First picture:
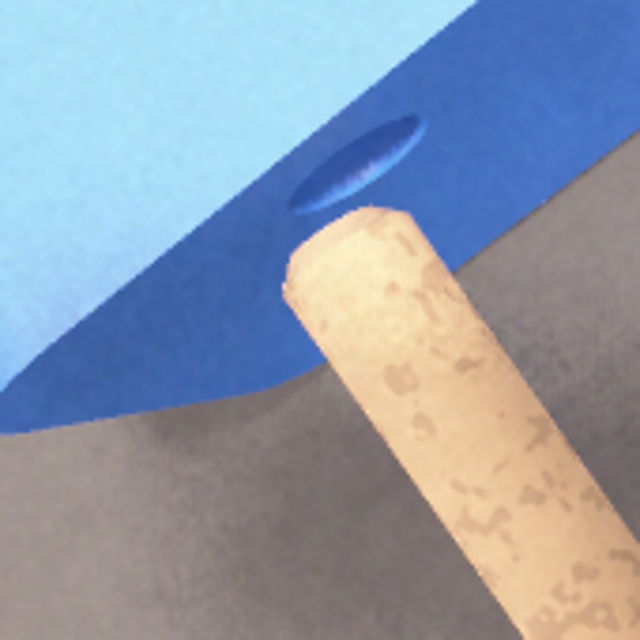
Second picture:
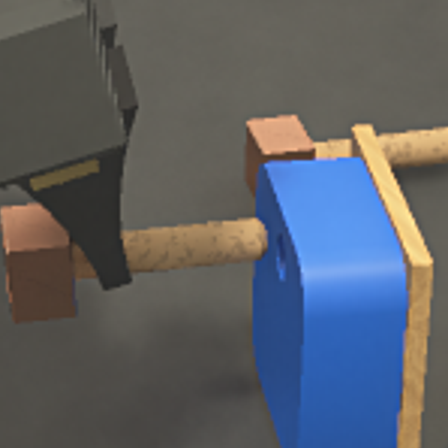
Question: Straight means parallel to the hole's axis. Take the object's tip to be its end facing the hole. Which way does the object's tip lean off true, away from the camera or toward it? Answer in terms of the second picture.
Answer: Toward

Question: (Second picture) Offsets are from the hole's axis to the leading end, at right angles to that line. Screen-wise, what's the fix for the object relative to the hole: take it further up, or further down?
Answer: Take it further down on the screen.

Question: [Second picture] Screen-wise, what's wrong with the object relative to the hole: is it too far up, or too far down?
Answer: It's too far up on the screen.

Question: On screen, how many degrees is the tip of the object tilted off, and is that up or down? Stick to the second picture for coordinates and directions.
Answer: 2°, up

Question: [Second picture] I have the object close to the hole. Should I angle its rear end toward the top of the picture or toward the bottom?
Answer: Top

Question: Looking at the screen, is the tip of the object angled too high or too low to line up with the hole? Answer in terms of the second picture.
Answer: Too high

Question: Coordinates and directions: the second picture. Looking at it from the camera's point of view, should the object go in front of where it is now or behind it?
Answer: front

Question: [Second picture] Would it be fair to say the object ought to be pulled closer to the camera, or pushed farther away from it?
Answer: pulled

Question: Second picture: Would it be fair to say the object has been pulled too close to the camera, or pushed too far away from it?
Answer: pushed
